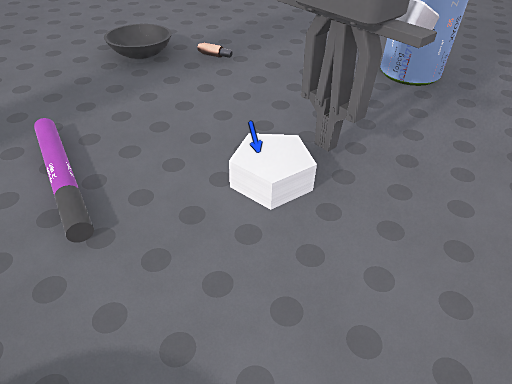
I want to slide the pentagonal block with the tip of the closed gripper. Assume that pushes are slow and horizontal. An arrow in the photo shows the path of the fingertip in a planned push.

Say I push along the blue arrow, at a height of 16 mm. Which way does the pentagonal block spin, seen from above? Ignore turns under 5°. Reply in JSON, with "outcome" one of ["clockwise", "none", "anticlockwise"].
{"outcome": "anticlockwise"}
